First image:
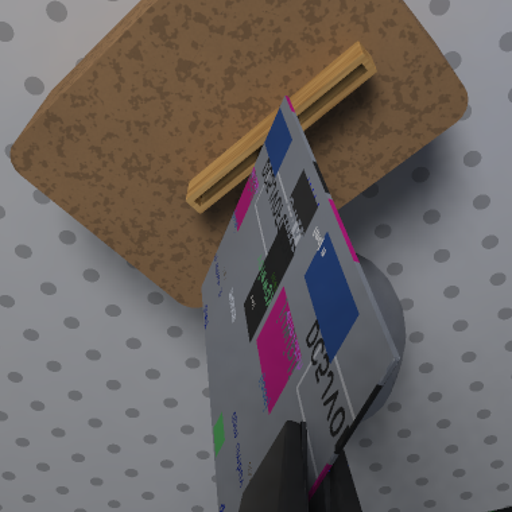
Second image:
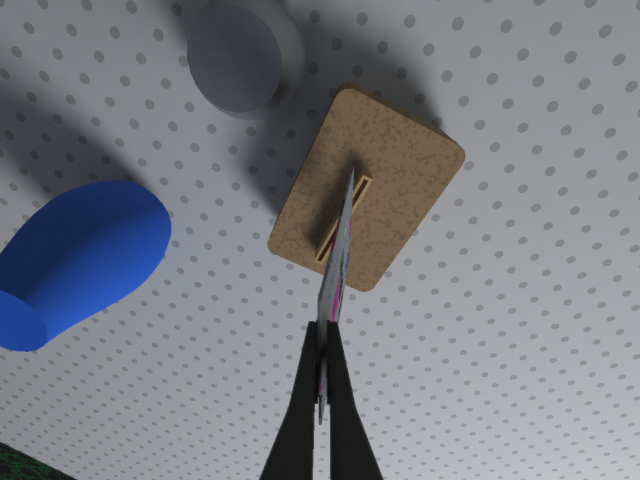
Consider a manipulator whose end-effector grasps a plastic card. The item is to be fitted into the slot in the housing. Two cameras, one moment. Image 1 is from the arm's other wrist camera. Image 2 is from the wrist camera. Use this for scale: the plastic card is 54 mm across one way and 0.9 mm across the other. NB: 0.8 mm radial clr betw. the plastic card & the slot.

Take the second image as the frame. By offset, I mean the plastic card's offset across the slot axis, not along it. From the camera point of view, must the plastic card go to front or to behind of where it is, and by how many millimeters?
To behind, 11 mm

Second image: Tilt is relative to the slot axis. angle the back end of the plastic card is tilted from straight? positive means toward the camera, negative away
-4°

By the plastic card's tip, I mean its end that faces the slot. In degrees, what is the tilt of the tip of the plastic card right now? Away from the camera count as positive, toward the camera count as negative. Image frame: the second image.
-4°

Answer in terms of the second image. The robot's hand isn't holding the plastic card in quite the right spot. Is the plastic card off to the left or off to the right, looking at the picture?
It's off to the right.

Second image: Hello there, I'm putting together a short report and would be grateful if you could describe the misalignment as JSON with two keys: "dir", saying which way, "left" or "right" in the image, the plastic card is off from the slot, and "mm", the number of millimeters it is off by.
{"dir": "right", "mm": 5}

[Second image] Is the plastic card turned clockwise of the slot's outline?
No.

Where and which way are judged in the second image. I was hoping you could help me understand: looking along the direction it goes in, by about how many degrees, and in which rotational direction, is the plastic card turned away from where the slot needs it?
25° counterclockwise

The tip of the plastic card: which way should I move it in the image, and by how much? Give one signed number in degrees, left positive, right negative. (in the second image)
6°
